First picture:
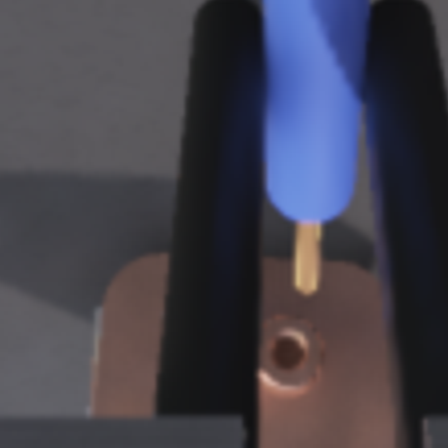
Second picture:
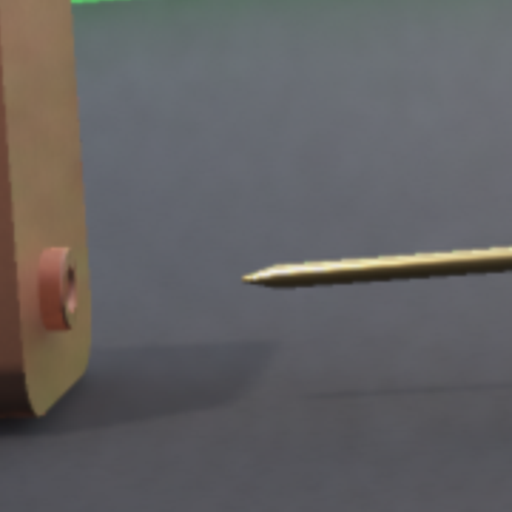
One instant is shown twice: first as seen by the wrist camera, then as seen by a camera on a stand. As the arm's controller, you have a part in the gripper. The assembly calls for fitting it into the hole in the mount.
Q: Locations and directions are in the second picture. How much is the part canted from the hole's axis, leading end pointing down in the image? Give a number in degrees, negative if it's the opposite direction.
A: 1.4

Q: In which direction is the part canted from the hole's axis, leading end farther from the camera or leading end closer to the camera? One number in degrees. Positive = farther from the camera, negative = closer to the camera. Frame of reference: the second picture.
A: -5.5
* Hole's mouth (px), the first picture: (288, 350)
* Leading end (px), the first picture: (306, 293)
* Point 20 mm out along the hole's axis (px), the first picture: (303, 297)
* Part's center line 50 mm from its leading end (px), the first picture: (312, 119)
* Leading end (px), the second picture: (241, 280)
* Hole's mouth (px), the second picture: (71, 288)
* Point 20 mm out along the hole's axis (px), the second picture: (230, 280)
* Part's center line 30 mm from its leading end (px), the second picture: (493, 261)
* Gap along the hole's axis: 21.3 mm
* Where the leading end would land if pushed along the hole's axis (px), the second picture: (70, 289)
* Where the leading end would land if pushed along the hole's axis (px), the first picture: (289, 350)

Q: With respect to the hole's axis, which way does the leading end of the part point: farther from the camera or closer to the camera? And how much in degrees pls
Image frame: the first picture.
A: Farther, 2.2°
